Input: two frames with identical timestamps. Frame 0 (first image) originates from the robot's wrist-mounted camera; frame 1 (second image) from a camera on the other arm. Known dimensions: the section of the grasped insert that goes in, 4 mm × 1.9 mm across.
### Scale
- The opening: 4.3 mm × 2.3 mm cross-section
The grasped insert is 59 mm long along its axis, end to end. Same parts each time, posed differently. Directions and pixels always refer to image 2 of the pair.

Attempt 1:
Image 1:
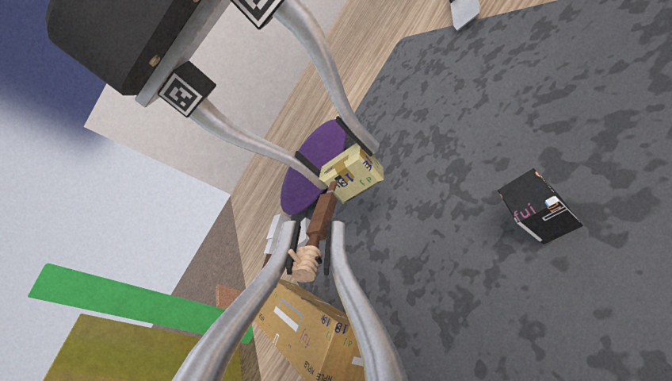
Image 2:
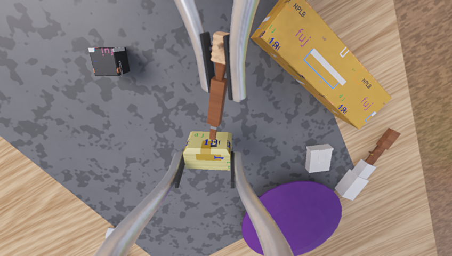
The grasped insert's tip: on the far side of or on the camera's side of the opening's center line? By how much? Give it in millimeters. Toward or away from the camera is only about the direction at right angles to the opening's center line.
2.6 mm to the camera's side
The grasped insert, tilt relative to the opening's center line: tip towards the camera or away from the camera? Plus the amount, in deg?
1.7 degrees away
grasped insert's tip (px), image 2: (212, 139)

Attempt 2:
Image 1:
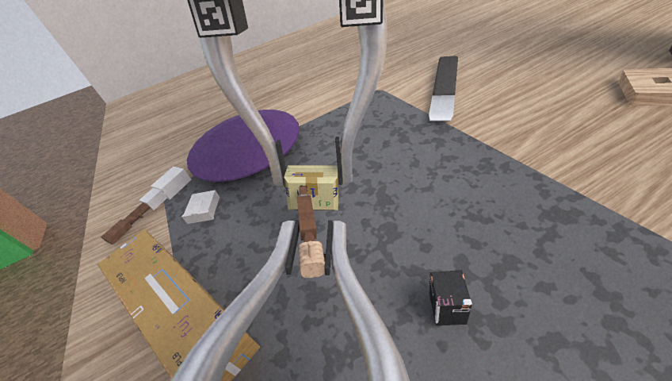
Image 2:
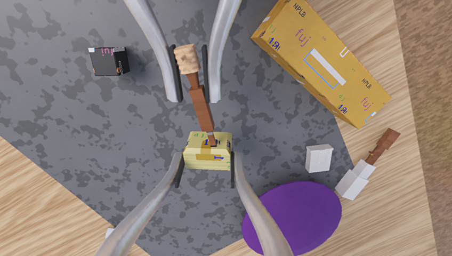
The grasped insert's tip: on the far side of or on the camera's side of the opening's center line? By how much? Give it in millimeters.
1.1 mm to the camera's side
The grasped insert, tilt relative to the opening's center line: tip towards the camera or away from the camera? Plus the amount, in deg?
2.7 degrees towards
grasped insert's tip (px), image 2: (213, 144)
